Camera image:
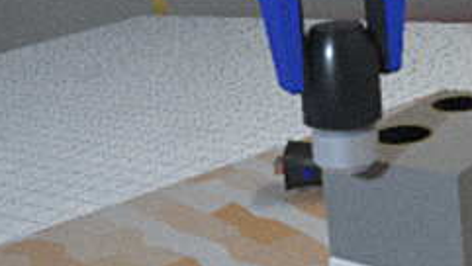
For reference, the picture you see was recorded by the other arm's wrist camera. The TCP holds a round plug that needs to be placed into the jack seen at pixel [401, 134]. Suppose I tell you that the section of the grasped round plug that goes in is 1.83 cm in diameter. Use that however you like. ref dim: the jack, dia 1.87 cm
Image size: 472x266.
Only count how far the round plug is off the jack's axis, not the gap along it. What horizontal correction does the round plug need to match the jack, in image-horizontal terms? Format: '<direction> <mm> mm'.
right 16.9 mm
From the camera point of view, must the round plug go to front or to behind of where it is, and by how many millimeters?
To behind, 29.2 mm
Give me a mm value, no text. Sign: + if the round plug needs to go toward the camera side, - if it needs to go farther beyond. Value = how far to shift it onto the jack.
-29.2
